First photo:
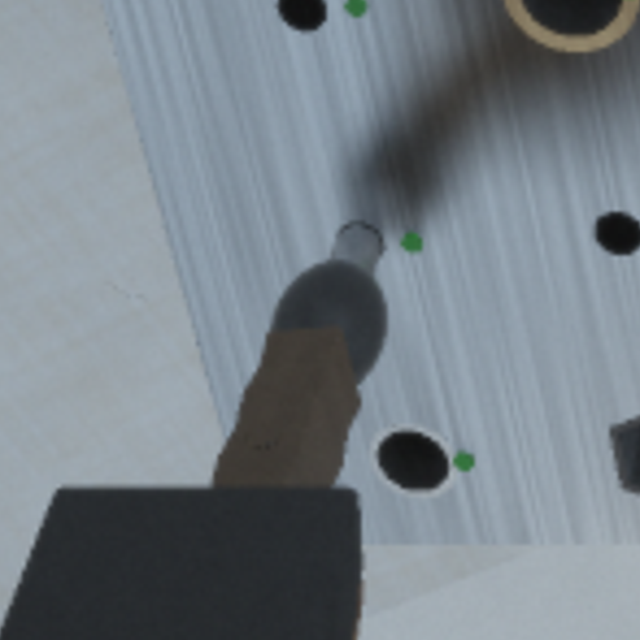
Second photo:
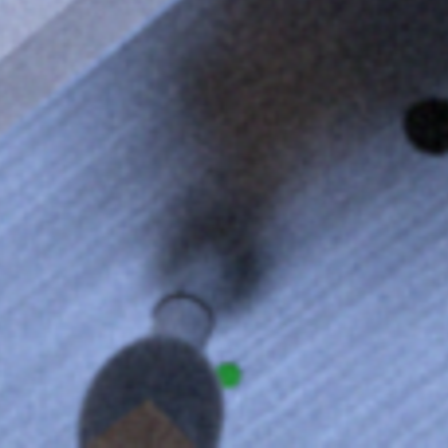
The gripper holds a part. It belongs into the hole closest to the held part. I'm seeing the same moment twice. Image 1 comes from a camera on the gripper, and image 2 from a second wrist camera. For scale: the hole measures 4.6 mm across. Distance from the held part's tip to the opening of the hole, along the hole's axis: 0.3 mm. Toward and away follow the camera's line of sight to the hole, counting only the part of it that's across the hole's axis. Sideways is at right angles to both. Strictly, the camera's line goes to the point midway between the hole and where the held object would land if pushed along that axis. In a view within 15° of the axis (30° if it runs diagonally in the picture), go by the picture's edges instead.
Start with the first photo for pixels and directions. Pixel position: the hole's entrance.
(360, 243)
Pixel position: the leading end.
(359, 244)
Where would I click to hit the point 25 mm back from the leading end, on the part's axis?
(287, 445)
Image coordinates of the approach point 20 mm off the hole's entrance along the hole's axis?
(288, 392)
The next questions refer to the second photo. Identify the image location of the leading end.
(182, 323)
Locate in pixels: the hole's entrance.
(182, 322)
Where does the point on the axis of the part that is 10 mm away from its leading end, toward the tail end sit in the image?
(155, 407)
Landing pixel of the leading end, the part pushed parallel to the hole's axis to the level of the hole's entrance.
(183, 322)
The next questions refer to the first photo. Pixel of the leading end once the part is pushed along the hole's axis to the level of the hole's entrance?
(359, 242)
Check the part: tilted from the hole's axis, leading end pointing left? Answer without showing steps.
Yes
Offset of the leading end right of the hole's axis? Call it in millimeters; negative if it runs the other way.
-0.1
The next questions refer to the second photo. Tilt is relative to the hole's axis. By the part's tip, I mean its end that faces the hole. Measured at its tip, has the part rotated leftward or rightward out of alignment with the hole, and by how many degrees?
Leftward, 2°
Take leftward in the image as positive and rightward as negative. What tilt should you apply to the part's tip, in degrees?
-2°
